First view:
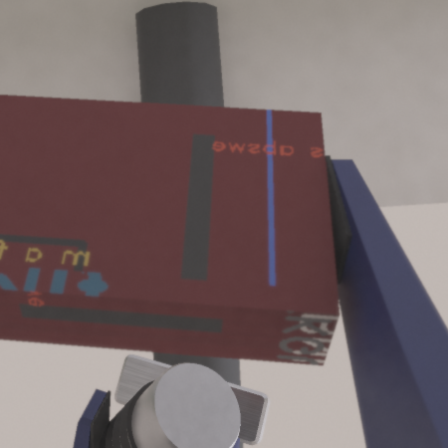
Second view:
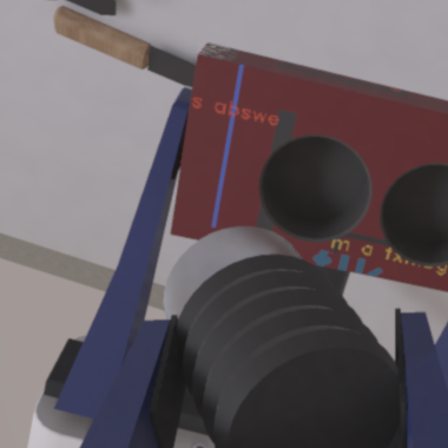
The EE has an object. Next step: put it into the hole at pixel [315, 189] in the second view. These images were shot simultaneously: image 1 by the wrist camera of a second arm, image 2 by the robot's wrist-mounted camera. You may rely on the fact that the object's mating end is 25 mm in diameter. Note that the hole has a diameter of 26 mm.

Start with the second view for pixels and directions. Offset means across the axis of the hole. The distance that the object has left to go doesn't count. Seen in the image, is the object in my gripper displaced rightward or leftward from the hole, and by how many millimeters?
Leftward, 12 mm
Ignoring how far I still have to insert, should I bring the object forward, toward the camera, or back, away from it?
I should bring it back.
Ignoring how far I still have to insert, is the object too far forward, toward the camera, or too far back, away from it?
It's too far forward.
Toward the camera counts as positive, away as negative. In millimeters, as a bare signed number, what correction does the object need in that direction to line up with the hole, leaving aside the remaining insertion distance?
-1
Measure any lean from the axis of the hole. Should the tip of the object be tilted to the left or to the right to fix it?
The tip should be tilted to the right.
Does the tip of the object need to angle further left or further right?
Further right
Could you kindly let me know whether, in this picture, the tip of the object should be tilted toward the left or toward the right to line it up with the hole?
The tip should be tilted toward the right.
